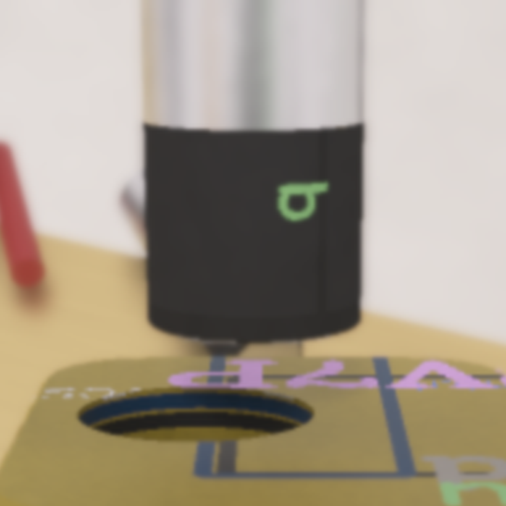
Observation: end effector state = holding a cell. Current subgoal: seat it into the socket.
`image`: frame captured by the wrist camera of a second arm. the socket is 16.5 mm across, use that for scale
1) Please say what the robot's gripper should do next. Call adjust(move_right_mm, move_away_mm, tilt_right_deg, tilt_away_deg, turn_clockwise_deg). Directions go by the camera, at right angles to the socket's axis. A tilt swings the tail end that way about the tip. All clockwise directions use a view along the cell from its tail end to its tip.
adjust(-4.1, 3.4, 0, 0, 0)

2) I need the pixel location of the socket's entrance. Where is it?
(196,412)

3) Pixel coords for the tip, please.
(254,325)

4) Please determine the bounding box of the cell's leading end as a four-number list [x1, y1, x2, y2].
[147, 305, 361, 346]

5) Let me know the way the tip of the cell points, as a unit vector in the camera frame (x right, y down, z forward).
[0.00, 0.93, 0.38]

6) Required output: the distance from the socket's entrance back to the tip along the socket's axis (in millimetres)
6.7

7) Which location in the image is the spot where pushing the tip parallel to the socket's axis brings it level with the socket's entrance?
(255,424)

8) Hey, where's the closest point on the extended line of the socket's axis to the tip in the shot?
(194,315)

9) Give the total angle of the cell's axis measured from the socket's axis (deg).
0
